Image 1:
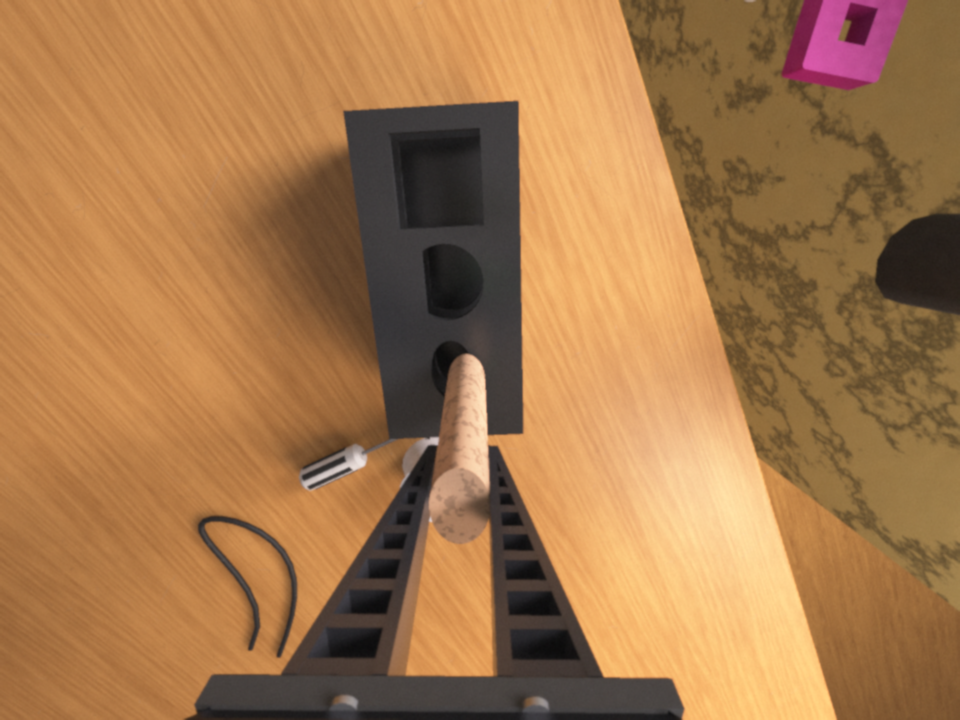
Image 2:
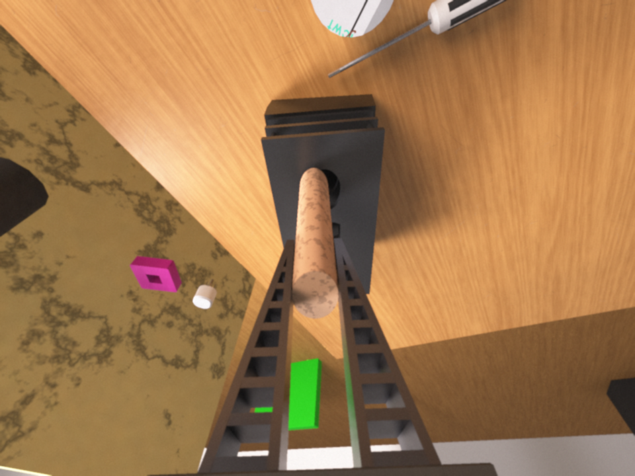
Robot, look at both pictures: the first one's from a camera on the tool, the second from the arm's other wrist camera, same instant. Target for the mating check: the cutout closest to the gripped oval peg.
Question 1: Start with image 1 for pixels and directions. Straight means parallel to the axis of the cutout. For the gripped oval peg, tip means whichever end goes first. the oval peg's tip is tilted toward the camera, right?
yes

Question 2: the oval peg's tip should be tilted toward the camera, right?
no

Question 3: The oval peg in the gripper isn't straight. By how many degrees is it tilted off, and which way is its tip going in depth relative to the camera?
2°, tip toward the camera

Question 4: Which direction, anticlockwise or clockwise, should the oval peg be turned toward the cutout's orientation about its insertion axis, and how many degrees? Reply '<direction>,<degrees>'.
anticlockwise,3

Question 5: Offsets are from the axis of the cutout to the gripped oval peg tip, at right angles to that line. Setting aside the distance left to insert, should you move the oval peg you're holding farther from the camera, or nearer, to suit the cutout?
Nearer

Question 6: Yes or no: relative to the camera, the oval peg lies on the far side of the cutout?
Yes

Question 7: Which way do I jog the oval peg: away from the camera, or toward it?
toward

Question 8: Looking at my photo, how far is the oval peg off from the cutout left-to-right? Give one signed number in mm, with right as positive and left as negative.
+9 mm

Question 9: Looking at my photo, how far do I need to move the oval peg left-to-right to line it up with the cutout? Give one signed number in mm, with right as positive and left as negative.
-9 mm
